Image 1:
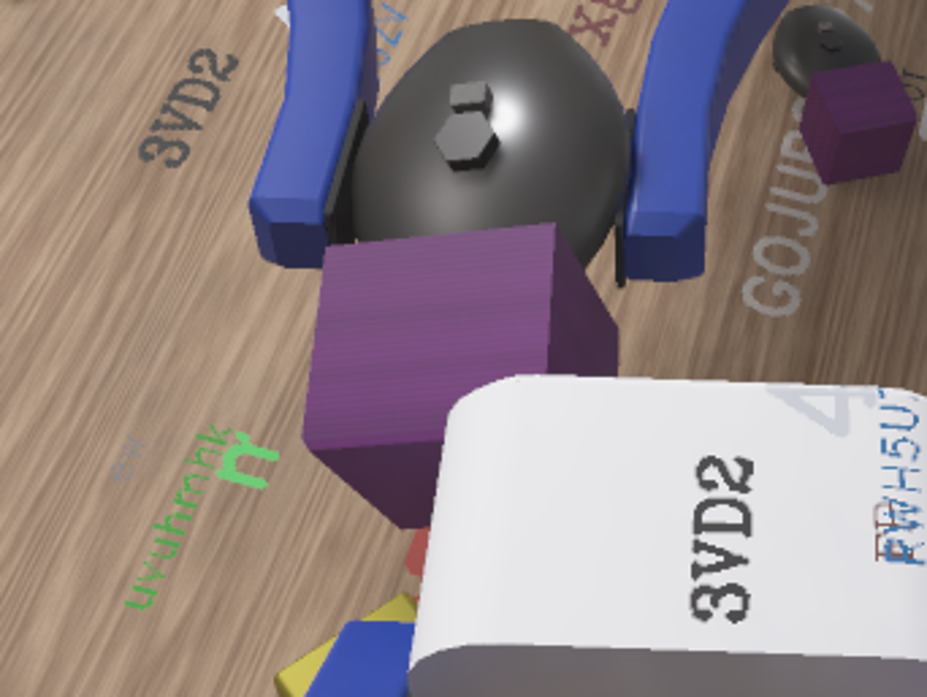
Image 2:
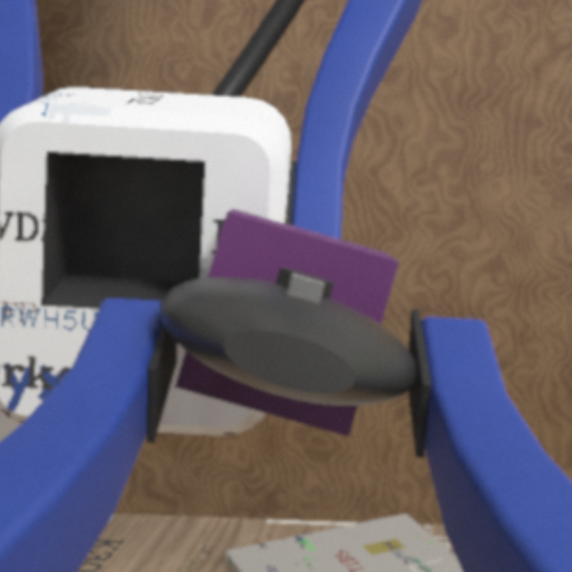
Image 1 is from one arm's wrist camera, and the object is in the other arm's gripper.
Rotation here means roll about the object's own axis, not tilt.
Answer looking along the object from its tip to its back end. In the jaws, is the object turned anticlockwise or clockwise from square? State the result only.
Anticlockwise
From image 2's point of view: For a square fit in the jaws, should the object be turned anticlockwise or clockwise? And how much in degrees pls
Anticlockwise, 13°
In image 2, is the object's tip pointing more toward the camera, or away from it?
Away
